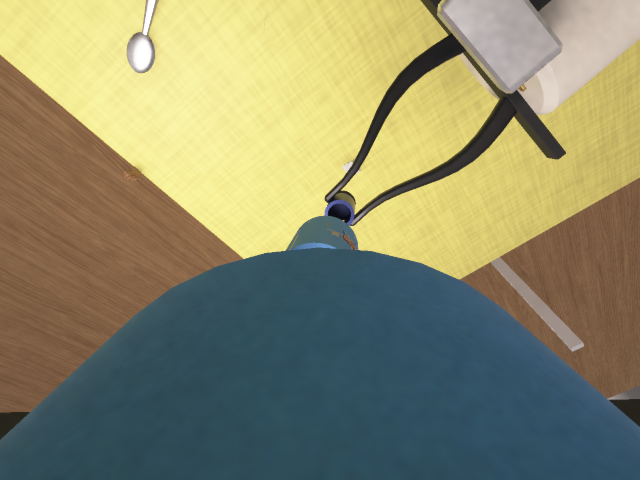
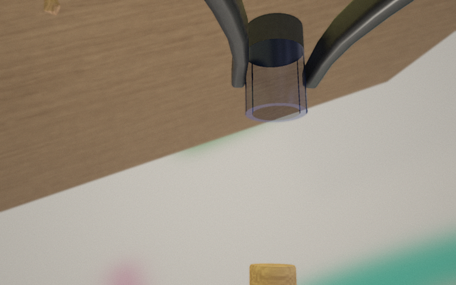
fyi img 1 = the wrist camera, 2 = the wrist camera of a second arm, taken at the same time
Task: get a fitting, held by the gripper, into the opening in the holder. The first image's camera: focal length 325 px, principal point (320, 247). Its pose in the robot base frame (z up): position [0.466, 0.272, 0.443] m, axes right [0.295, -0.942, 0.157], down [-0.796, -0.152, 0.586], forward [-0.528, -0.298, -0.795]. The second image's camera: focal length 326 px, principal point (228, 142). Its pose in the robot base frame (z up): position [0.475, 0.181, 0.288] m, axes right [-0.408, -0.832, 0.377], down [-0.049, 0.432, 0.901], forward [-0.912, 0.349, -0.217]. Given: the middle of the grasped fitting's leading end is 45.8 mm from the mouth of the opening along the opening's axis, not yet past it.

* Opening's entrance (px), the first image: (339, 214)
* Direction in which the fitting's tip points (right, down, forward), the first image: [0.10, -0.32, 0.94]
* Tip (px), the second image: (272, 264)
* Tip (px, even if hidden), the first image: (328, 235)
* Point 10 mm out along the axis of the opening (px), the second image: (277, 144)
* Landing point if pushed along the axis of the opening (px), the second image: (268, 113)
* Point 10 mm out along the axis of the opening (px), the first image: (338, 219)
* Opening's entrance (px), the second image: (276, 113)
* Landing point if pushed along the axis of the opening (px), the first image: (336, 212)
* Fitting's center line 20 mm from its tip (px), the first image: (325, 247)
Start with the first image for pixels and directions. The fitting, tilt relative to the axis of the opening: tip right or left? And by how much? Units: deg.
Left, 1.1°
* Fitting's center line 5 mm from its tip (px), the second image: (272, 283)
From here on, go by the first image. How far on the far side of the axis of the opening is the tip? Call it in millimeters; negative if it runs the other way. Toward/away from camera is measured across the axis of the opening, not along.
-0.9
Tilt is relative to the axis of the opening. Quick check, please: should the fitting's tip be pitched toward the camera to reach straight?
Yes
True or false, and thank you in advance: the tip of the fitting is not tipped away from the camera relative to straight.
False
